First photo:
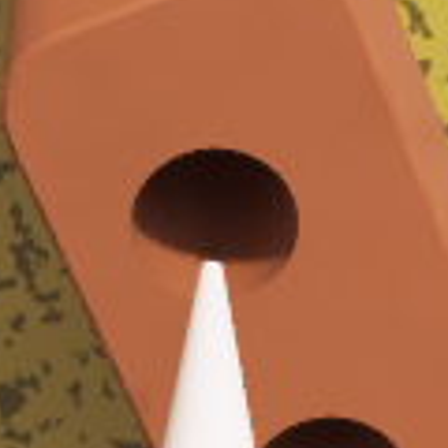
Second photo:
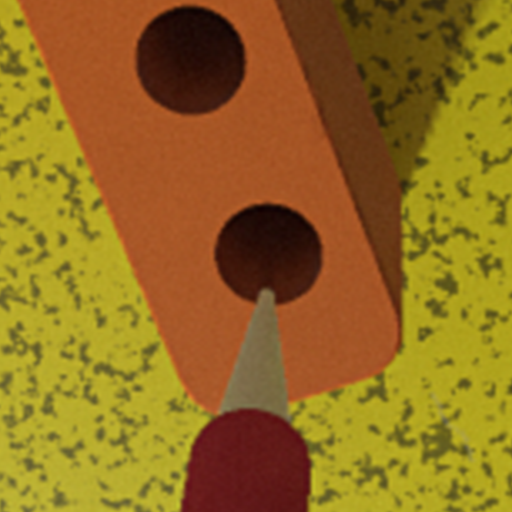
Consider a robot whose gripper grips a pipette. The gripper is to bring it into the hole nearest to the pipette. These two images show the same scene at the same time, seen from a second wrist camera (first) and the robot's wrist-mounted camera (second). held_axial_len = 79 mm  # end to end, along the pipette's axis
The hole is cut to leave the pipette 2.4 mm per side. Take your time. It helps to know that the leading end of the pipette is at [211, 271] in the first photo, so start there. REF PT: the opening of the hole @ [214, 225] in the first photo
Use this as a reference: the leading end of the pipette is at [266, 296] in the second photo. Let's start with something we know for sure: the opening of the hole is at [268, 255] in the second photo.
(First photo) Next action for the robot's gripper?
It's lined up and straight, so guide it straight in.
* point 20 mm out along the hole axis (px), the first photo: [221, 342]
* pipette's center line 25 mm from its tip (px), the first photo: [208, 433]
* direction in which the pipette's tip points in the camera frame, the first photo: [0.04, -0.43, 0.90]
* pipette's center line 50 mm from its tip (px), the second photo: [246, 492]
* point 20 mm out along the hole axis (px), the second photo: [256, 313]
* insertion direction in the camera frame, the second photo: [0.12, -0.32, 0.94]
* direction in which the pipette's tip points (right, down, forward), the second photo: [0.08, -0.32, 0.94]
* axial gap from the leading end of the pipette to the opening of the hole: 10.9 mm
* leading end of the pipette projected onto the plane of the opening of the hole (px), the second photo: [272, 265]
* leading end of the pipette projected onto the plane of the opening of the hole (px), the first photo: [208, 210]

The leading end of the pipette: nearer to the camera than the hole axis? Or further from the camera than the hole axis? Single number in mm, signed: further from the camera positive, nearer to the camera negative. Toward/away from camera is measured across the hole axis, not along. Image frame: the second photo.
1.2

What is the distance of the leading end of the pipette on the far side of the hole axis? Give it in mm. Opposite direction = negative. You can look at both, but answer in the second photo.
1.2
